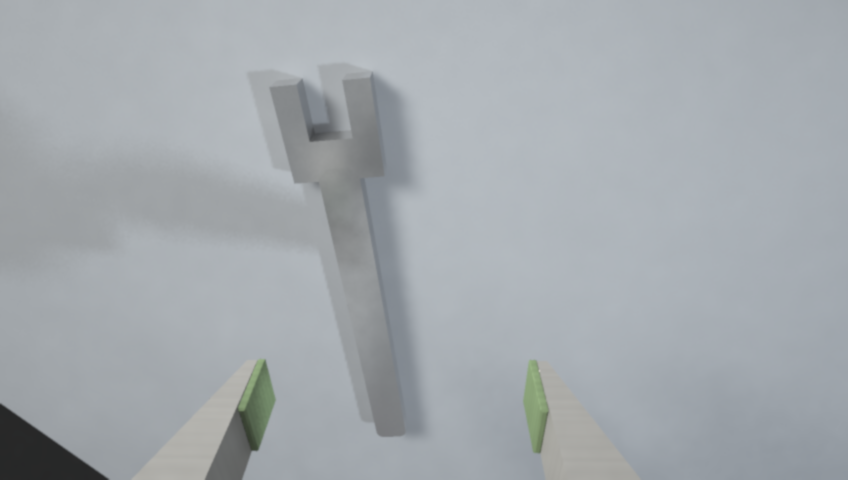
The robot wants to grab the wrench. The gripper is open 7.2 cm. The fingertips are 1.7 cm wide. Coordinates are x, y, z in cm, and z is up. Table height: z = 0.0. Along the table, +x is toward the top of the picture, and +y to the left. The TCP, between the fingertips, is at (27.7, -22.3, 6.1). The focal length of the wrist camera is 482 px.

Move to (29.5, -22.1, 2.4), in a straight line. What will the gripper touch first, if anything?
Nothing

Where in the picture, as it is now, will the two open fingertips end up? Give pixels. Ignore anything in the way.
(287, 254) and (506, 254)
